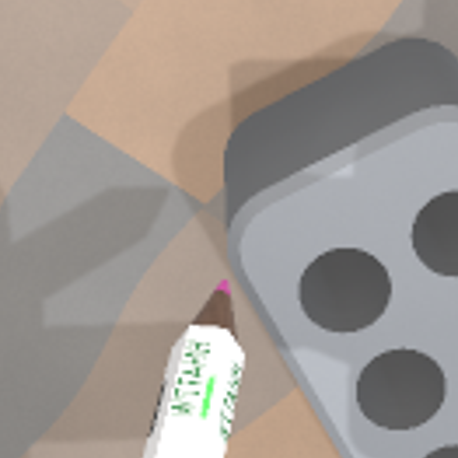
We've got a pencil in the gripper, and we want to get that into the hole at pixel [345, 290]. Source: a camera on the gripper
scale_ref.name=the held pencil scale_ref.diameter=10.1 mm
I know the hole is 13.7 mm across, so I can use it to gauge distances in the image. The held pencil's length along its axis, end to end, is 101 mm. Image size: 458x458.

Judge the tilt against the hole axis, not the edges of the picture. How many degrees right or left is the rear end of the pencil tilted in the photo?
10° left.
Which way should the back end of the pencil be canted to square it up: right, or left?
It should be canted right.
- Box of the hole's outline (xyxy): [298, 247, 391, 332]
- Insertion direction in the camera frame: [-0.06, -0.32, 0.95]
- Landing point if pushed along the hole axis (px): [225, 281]
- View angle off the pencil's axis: 38°
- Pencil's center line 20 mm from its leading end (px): [204, 369]
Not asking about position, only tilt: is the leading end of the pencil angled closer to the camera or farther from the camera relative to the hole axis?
Closer
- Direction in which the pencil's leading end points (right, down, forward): [0.10, -0.52, 0.85]
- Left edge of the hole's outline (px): [298, 296]
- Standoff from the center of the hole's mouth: 0.3 mm
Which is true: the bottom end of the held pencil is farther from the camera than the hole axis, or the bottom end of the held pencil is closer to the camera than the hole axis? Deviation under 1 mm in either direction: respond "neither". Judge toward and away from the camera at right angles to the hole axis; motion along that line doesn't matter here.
Closer
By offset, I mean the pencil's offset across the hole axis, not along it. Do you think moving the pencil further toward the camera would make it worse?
Yes
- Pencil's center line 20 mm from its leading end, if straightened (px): [226, 341]
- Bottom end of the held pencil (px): [225, 281]
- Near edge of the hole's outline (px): [340, 248]
